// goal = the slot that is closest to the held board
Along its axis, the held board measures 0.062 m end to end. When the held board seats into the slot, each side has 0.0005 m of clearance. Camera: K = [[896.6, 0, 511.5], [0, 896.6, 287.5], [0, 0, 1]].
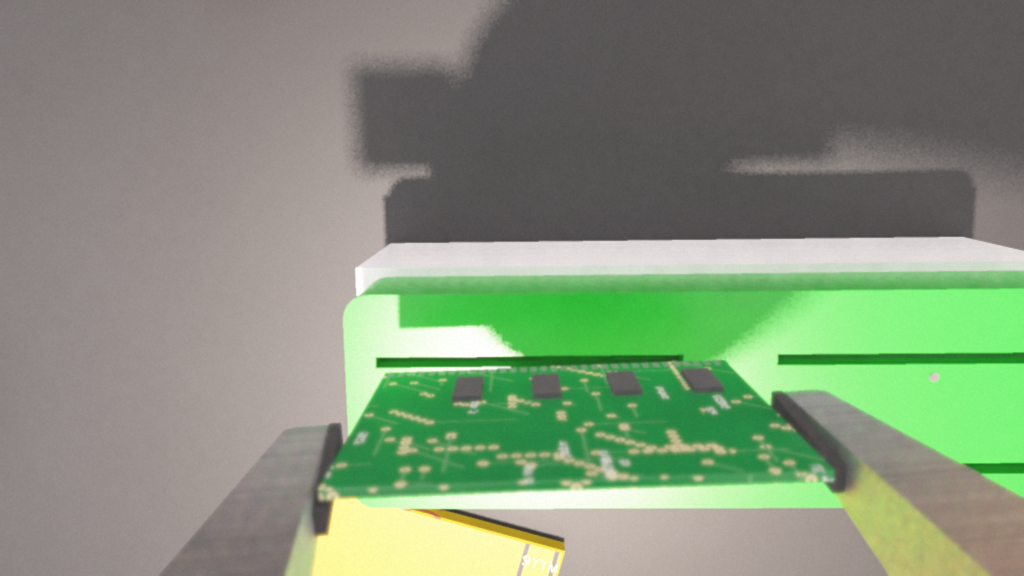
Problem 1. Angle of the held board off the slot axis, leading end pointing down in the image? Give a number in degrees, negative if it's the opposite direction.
0

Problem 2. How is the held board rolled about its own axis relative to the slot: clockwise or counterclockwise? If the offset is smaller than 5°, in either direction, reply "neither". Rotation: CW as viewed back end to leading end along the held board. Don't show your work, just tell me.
neither

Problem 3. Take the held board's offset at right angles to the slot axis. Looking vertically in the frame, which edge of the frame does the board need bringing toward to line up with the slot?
The bottom edge

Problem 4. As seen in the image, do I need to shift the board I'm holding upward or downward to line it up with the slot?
downward

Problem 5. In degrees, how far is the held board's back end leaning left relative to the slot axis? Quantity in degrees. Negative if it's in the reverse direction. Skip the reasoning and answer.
-1
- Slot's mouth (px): (528, 361)
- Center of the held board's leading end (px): (554, 369)
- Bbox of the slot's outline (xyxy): [376, 354, 682, 368]
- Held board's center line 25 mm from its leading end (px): (561, 405)

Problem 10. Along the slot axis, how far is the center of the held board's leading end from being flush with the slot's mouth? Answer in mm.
Hard to tell from nearly end-on: about 4 to 25 mm. A look from the side would settle it.
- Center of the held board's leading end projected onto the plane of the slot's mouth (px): (553, 346)
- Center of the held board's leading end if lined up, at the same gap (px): (527, 386)
